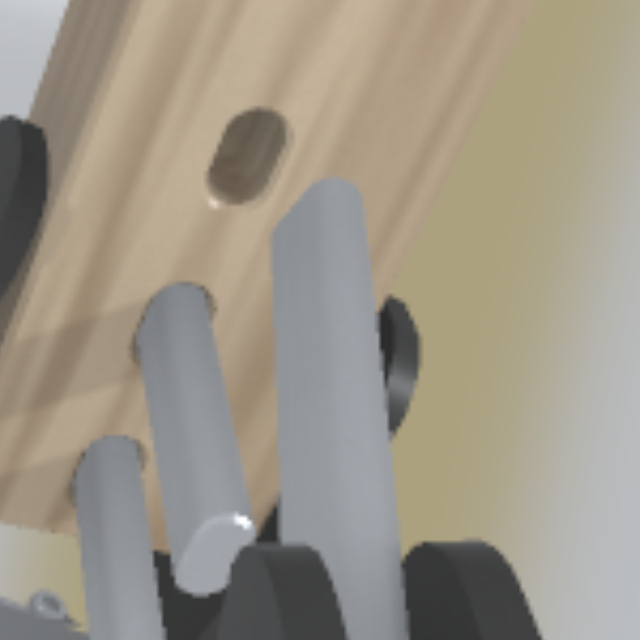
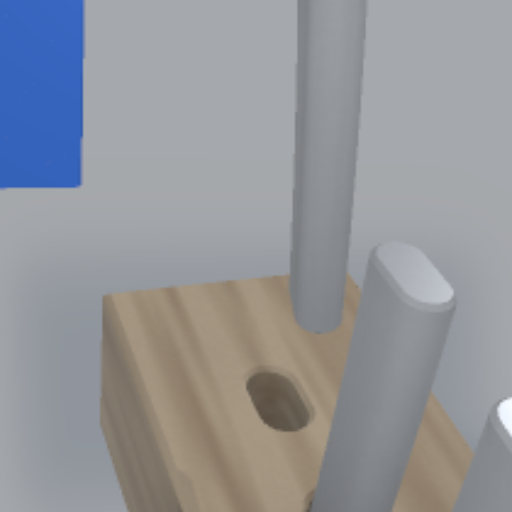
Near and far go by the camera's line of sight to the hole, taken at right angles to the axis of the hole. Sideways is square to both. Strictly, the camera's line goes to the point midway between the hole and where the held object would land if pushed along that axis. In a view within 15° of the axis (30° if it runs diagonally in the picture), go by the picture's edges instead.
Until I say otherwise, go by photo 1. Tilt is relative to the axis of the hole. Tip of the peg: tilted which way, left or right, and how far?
8° to the right

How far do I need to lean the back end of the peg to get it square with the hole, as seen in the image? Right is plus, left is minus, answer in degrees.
8°

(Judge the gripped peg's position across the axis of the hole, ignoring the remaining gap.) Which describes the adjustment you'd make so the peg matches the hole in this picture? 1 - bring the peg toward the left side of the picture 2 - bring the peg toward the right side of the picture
1

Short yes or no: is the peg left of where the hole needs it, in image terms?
No

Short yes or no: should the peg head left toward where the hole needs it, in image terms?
Yes

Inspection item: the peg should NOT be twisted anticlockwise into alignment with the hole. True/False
False

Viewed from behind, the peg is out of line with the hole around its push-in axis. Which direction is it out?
Clockwise
